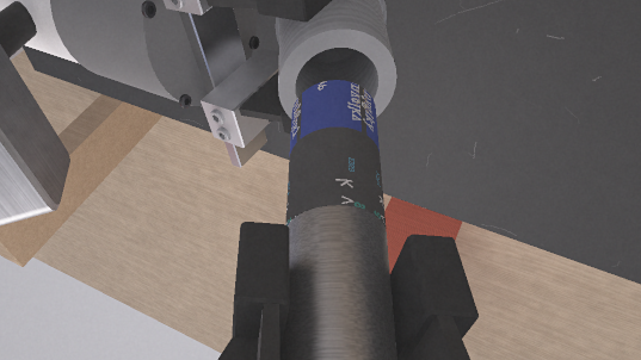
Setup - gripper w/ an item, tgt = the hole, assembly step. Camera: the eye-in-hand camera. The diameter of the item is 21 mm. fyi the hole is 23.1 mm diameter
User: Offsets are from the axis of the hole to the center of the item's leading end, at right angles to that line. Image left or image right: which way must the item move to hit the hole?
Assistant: Image right
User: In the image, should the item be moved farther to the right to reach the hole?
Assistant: Yes
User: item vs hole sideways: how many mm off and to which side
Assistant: 2 mm, left
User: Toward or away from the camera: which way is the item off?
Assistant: Toward the camera
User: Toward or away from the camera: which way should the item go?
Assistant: Away from the camera
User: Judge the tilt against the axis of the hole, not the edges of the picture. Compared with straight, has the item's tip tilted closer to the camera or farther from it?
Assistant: Closer to the camera.
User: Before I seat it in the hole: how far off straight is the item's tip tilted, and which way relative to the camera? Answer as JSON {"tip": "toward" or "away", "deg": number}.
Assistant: {"tip": "toward", "deg": 4}
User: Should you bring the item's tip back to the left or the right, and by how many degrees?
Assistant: The left, 3°
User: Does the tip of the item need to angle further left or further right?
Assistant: Further left
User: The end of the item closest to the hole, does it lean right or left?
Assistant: It leans right.
